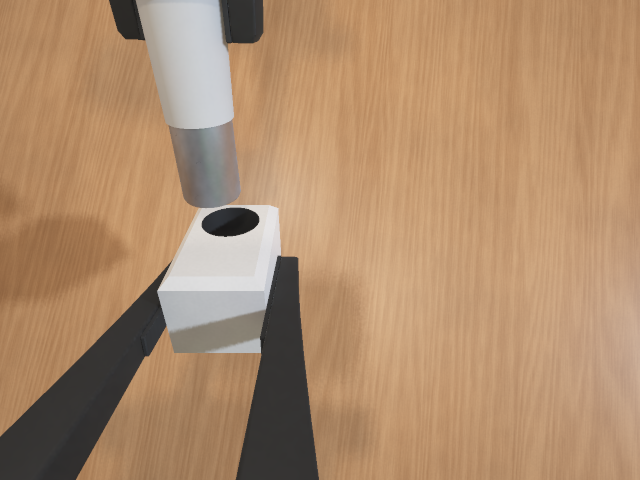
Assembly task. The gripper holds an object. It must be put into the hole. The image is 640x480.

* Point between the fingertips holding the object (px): (191, 39)
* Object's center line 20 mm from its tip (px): (199, 112)
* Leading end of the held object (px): (212, 195)
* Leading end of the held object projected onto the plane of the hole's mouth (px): (218, 234)
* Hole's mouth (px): (230, 221)
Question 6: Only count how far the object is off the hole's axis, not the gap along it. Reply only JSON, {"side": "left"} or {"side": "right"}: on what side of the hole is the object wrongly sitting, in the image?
{"side": "left"}
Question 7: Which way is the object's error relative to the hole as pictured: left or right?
Left
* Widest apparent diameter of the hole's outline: 58 px
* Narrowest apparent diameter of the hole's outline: 29 px
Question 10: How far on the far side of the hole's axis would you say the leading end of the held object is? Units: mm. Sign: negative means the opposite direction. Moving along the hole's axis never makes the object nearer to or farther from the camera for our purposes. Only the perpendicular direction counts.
-5.8
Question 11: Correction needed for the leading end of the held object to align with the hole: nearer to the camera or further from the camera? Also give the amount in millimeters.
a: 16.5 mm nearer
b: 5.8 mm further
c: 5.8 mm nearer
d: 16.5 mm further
b
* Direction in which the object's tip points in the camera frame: [0.00, 0.83, 0.56]
